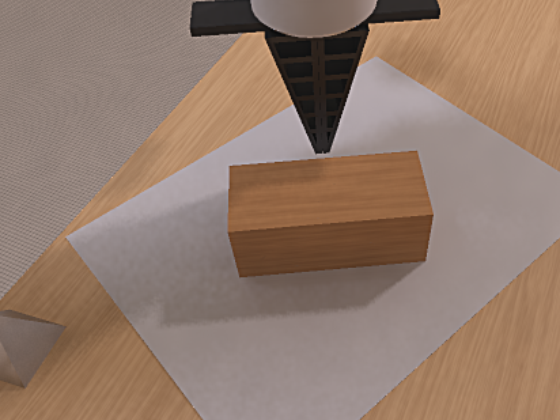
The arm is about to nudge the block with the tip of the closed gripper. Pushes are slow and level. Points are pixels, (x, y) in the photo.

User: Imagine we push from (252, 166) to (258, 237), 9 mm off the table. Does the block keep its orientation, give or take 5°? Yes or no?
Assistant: No
